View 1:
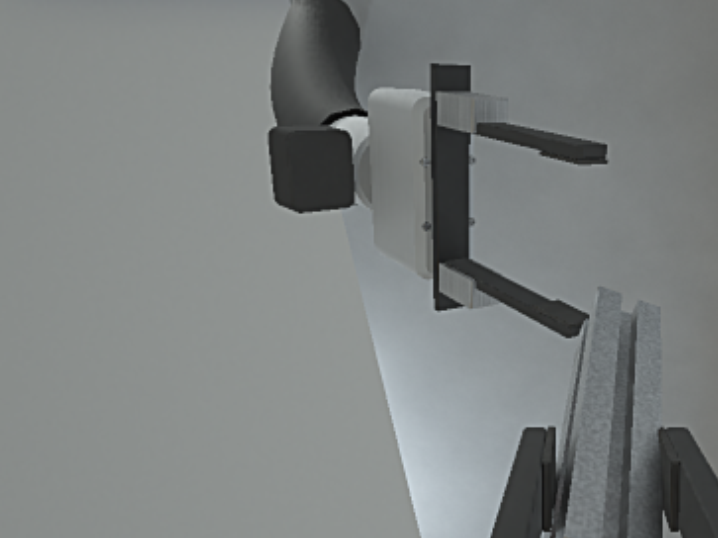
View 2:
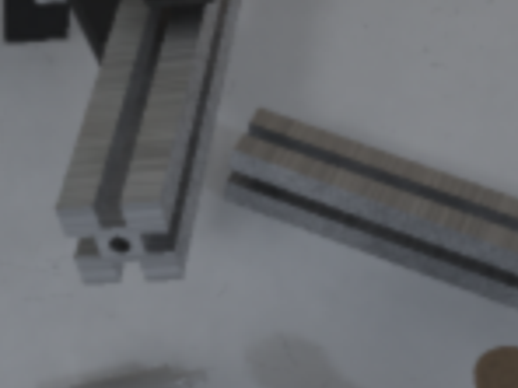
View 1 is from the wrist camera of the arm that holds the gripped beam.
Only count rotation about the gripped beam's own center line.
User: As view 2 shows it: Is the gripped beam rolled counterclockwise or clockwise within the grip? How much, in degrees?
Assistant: Counterclockwise, 19°
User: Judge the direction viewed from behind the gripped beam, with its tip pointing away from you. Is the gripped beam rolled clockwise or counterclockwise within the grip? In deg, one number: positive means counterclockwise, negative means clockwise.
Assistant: -19
